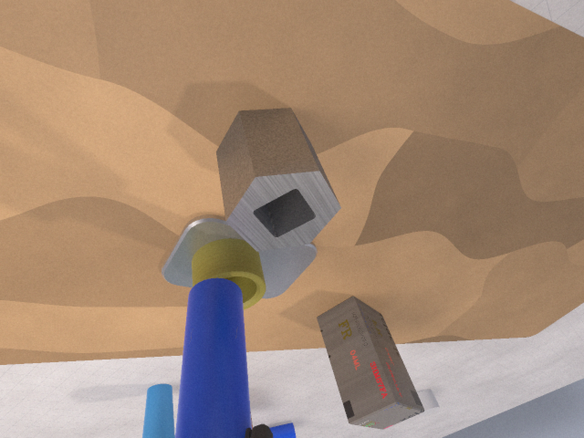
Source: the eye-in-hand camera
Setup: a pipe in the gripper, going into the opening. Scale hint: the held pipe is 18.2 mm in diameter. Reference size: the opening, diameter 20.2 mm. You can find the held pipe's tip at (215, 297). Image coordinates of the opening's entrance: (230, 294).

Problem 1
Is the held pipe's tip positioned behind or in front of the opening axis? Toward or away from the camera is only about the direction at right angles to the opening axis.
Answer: In front

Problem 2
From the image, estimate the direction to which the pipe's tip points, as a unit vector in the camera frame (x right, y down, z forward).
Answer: [-0.16, -0.56, 0.81]

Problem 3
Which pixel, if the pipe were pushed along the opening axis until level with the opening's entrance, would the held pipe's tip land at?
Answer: (214, 283)

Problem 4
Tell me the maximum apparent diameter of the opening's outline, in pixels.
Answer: 55

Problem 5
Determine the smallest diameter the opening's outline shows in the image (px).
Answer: 30

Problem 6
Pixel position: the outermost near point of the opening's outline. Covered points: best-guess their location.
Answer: (229, 278)

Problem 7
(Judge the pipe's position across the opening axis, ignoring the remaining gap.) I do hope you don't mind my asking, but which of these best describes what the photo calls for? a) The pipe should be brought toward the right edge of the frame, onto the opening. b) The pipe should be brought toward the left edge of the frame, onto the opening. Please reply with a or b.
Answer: a

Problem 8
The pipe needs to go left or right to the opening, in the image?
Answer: Right

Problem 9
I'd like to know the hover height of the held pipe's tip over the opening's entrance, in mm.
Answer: 5.7

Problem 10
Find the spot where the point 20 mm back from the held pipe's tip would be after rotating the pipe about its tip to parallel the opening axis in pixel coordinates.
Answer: (220, 352)

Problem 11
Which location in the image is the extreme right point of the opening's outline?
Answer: (257, 290)

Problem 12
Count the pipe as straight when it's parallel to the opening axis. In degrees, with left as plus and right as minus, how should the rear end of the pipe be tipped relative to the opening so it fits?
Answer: -4°

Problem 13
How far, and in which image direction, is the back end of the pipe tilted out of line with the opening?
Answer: 4° to the left

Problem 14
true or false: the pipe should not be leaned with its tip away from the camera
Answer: true

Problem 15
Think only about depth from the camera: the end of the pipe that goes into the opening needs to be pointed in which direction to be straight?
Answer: Toward the camera

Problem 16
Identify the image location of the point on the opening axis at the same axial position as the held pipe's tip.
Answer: (232, 307)
